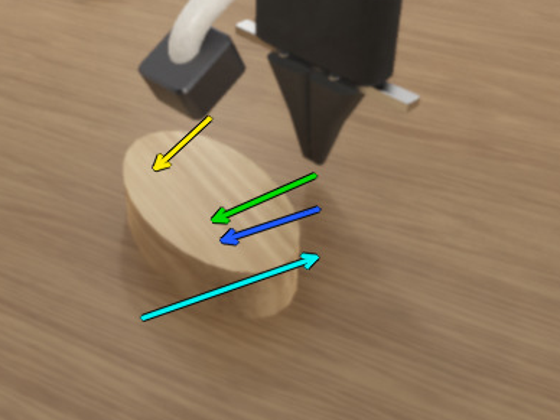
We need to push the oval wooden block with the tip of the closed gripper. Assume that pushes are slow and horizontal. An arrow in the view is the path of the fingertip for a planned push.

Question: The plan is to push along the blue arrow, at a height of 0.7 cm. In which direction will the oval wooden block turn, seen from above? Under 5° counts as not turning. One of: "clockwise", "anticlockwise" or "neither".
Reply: clockwise
